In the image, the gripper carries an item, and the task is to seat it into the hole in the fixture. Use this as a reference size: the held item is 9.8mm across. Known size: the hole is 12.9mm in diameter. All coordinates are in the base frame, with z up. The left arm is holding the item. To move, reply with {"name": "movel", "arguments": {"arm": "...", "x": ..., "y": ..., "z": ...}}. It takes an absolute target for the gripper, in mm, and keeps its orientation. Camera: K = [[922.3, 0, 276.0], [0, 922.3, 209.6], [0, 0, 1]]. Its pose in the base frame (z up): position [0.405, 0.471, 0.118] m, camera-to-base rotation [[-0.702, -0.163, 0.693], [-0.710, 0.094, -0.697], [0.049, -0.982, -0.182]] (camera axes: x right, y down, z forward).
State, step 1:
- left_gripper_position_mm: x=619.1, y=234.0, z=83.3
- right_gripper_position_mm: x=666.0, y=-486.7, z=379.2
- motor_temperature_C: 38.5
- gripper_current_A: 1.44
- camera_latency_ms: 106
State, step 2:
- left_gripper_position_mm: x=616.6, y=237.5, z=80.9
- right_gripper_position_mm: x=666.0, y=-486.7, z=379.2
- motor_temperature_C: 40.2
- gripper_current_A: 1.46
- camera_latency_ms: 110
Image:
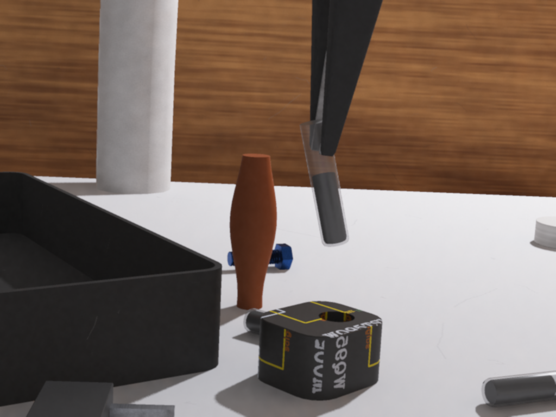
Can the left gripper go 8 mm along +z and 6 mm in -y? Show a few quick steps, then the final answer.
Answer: Now at x=616.6, y=237.5, z=80.9
Move by x=0.0, y=-6.0, z=8.0
x: 616.6 + 0.0 = 616.6
y: 237.5 - 6.0 = 231.5
z: 80.9 + 8.0 = 88.9
Answer: {"name": "movel", "arguments": {"arm": "left", "x": 616.6, "y": 231.5, "z": 88.9}}
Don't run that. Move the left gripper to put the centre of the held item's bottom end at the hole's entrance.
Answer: {"name": "movel", "arguments": {"arm": "left", "x": 615.6, "y": 235.8, "z": 54.0}}
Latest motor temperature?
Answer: 40.2 C
